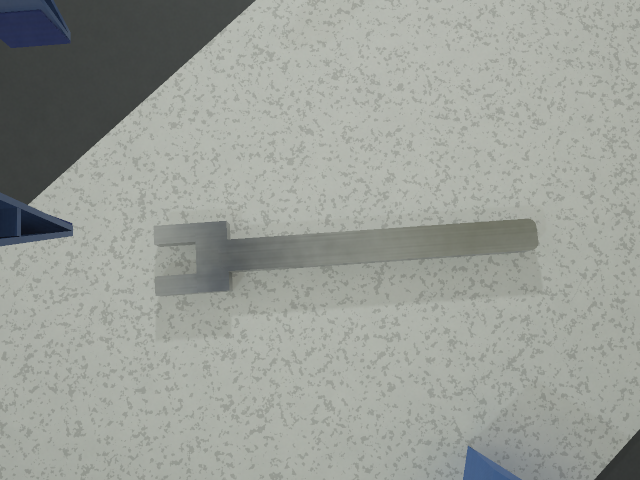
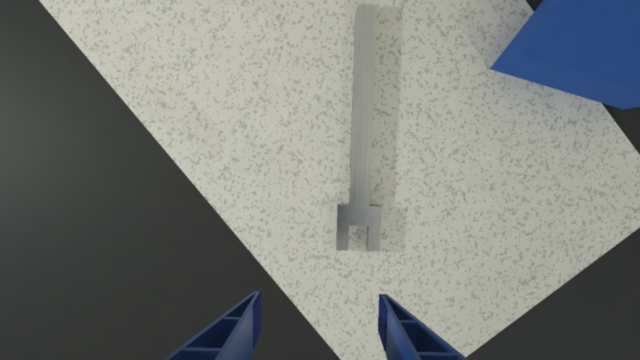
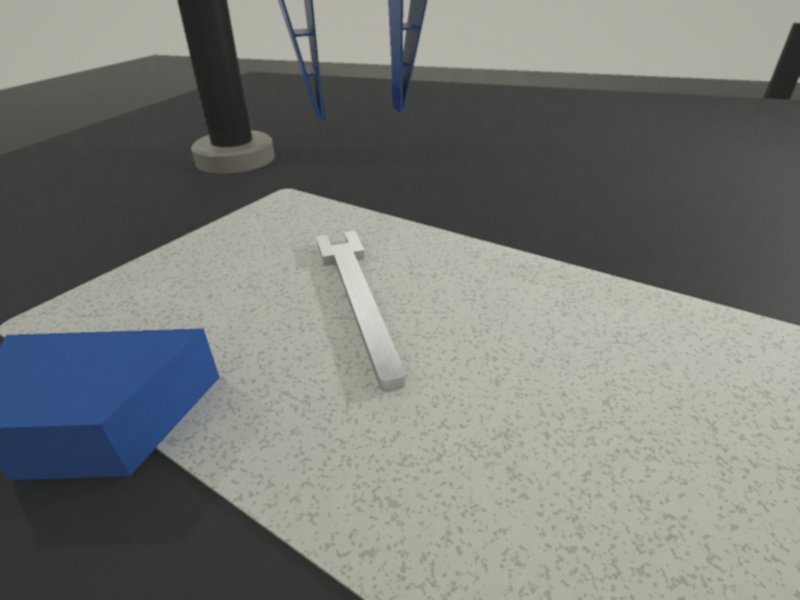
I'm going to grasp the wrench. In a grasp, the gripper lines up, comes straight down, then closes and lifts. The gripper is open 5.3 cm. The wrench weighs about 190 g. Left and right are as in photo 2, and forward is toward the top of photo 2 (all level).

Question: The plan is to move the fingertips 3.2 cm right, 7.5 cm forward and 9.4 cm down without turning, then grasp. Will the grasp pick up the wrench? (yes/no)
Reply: yes

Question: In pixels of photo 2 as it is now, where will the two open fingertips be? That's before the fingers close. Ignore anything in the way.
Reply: (327, 147) and (401, 149)

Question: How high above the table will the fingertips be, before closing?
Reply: 0.5 cm
